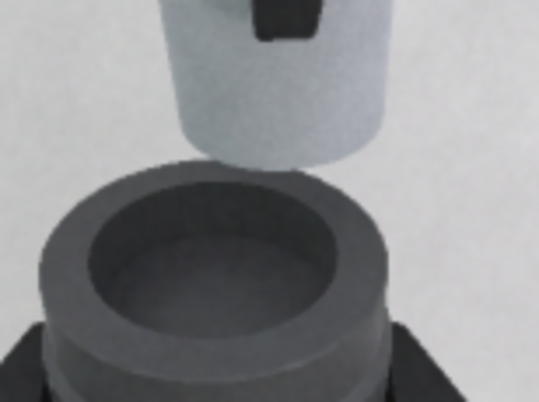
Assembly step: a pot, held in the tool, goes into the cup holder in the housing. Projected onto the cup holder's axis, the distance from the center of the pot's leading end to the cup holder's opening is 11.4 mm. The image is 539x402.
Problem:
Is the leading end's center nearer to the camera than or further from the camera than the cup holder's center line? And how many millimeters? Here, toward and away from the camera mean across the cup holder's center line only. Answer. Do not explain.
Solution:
Further, 14.9 mm
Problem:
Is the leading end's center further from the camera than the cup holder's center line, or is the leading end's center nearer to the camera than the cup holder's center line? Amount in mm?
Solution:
Further, 14.9 mm
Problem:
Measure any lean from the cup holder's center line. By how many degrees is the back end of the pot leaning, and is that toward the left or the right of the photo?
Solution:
2°, toward the left.
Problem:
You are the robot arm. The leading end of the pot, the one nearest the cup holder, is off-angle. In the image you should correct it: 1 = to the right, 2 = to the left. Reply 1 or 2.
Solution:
2
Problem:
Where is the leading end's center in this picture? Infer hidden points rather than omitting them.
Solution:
[281, 113]
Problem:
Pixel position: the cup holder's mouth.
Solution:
[212, 251]
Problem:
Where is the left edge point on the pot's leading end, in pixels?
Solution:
[180, 119]
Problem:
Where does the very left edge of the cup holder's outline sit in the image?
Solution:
[88, 252]
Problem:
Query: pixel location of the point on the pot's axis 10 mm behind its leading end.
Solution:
[278, 46]
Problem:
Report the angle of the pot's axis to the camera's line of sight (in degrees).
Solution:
60°
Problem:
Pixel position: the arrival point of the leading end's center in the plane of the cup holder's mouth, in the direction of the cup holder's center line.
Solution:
[281, 184]
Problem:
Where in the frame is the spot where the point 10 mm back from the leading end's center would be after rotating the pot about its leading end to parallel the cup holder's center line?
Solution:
[282, 45]
